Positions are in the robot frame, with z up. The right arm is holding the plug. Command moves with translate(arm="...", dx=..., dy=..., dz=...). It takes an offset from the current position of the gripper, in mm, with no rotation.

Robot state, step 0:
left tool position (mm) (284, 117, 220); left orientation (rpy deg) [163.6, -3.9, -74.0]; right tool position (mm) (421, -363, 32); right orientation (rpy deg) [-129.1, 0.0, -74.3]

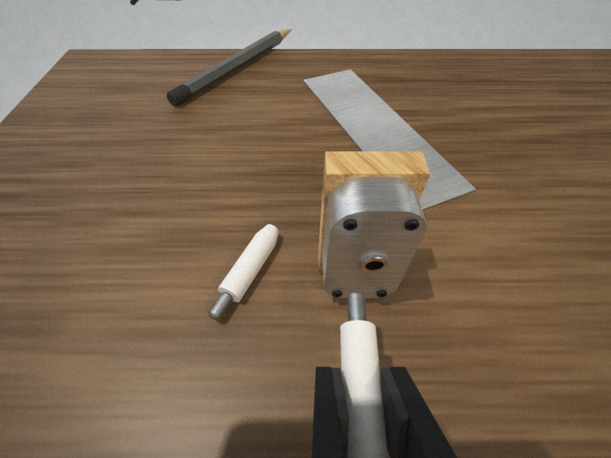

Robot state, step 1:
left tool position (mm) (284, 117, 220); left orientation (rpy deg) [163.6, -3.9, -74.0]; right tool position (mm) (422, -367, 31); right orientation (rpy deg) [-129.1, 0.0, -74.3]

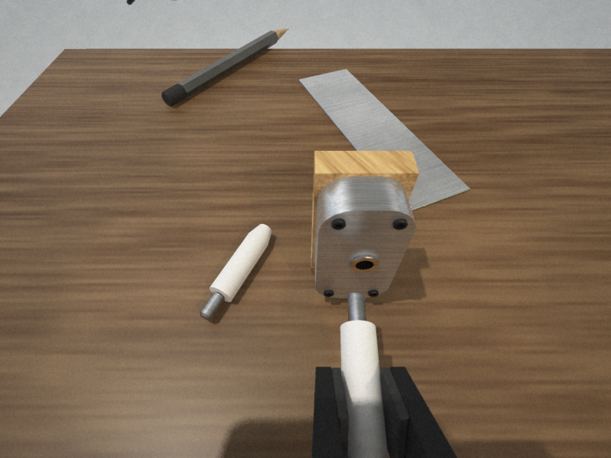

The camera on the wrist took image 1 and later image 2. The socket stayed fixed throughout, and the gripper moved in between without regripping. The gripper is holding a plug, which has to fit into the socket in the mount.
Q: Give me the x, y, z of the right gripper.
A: (422, -367, 31)
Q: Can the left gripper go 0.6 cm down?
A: translate(arm="left", dx=0, dy=0, dz=-6)
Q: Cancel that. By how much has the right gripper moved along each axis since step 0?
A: (1, -4, -1)
